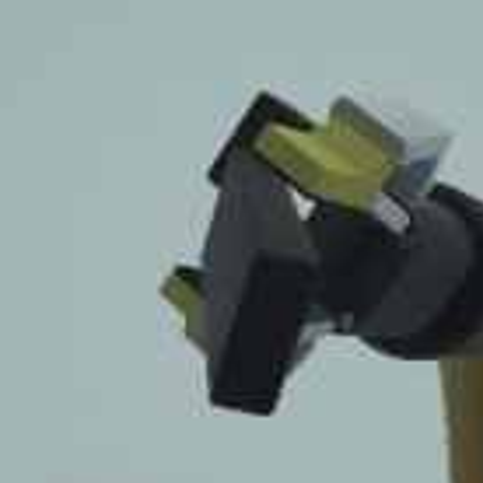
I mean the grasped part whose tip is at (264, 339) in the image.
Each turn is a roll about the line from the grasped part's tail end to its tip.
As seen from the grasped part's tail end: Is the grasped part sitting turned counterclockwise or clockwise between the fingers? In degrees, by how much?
16° clockwise

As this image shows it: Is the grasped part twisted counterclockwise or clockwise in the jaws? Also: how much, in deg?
16° counterclockwise

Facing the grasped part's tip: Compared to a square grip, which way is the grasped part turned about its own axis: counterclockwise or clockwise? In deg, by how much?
16° counterclockwise
